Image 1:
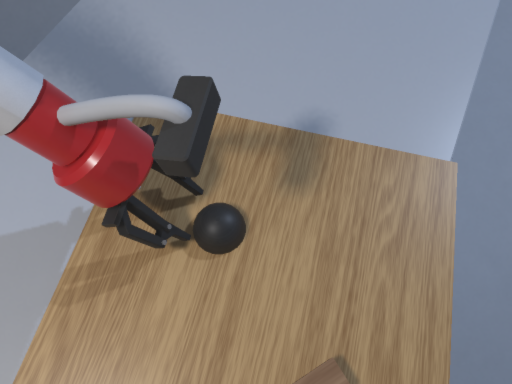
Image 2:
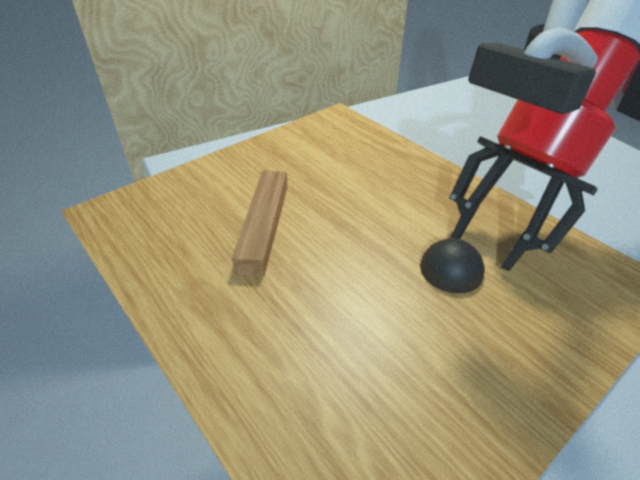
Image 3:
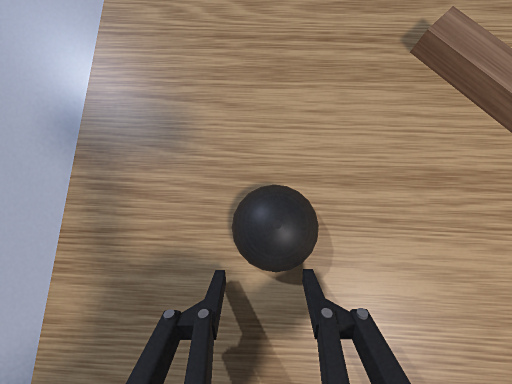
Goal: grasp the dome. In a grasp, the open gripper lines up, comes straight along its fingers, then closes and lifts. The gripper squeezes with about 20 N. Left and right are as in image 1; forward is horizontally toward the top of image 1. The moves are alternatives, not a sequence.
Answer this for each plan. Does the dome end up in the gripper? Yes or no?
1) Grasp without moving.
No
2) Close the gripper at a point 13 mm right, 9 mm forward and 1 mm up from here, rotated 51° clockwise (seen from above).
No
